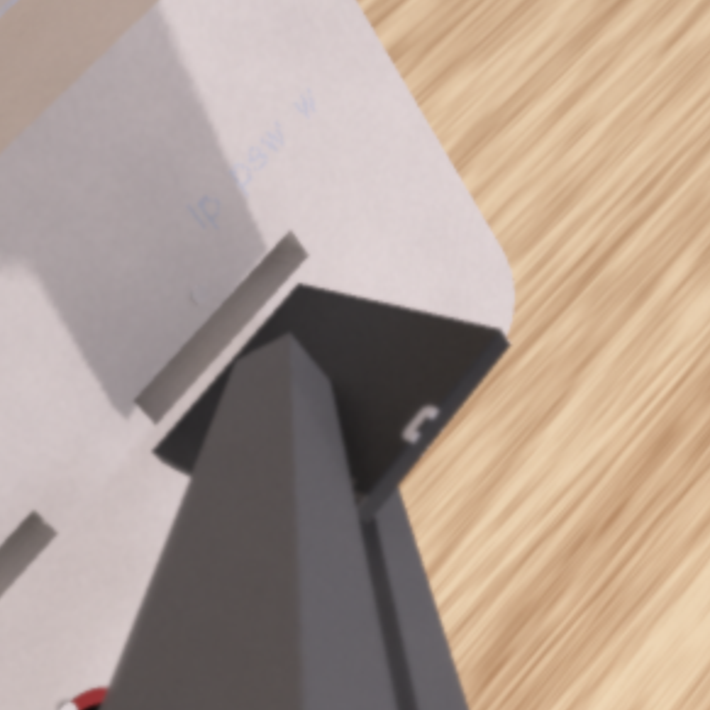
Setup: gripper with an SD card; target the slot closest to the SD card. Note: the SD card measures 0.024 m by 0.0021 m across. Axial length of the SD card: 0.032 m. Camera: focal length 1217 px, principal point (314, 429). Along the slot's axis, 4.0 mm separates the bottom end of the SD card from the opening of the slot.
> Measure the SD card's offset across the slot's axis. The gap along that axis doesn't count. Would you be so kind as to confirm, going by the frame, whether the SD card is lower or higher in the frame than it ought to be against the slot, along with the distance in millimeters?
Lower, 4.4 mm

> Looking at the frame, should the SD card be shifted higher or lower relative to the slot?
Higher

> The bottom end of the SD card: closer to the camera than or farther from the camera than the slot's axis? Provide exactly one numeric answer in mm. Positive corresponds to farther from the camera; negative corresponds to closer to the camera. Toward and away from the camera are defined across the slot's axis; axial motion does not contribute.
-0.2

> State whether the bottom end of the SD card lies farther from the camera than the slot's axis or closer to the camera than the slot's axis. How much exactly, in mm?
0.2 mm closer

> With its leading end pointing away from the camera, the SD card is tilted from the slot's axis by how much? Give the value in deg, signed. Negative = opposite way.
+1

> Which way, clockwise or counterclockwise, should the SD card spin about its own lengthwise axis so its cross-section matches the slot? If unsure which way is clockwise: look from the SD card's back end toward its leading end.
Clockwise

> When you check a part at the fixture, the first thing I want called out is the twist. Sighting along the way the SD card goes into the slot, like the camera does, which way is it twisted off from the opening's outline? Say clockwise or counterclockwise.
counterclockwise

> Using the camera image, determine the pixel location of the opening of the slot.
(224, 325)

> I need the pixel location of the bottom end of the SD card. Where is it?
(231, 371)

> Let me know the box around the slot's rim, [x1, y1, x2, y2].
[133, 229, 309, 425]

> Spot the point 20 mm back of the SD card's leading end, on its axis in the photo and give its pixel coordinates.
(341, 411)

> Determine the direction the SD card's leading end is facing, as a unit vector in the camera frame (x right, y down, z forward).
[-0.56, -0.22, 0.80]

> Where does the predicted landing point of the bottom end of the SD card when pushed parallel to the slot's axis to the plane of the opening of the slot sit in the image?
(211, 364)

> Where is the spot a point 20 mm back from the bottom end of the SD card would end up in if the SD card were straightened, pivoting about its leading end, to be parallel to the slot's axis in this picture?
(346, 409)

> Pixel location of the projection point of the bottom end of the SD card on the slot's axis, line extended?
(244, 331)
